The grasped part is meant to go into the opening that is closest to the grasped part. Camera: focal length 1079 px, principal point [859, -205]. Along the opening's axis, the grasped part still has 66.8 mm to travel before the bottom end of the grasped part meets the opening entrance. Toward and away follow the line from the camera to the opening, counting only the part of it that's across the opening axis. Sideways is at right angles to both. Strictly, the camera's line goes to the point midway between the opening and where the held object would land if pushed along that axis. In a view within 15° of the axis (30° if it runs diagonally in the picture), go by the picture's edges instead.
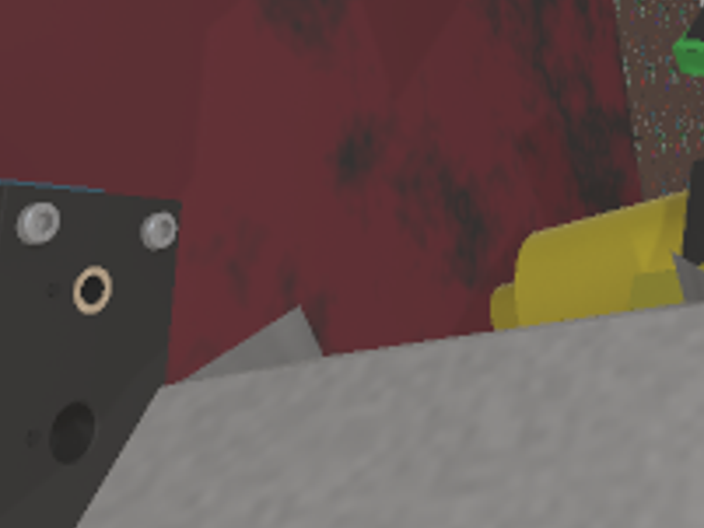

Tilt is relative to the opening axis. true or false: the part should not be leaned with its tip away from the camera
false
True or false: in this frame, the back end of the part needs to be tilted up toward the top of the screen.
False
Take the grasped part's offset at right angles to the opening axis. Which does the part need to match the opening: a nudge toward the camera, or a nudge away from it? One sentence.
It needs a nudge toward the camera.
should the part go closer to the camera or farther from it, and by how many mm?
closer to the camera, 2 mm
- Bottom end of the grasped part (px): [501, 311]
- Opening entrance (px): [75, 432]
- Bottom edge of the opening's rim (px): [73, 461]
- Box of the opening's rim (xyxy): [51, 402, 97, 462]
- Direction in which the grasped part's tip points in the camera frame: [-0.96, 0.28, 0.05]
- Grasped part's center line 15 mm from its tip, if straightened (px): [598, 290]
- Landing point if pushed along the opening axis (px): [89, 403]
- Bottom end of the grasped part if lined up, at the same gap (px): [495, 340]
